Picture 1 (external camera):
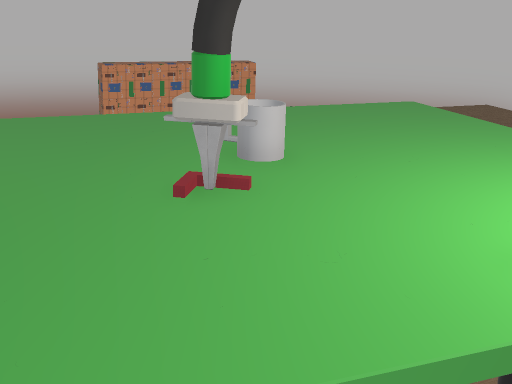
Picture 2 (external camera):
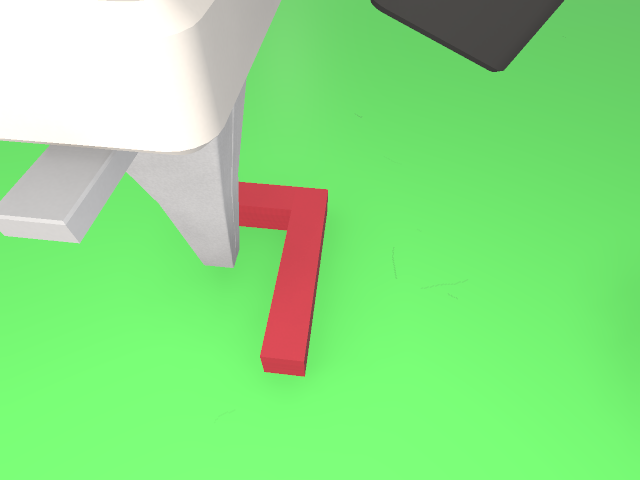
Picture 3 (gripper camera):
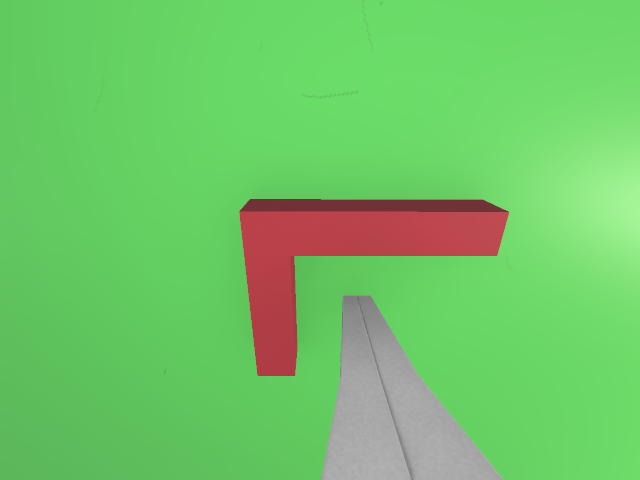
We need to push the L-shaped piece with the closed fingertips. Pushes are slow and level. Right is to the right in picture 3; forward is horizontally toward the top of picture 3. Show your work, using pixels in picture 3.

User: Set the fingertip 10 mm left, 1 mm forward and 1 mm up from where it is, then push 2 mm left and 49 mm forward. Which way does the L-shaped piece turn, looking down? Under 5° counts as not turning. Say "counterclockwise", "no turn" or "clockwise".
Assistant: Center of mass: (329, 261)
Path: (331, 308) to (326, 190)
The line of the push goes through the center of mass.
That leaves almost no lever to turn it.
Answer: no turn
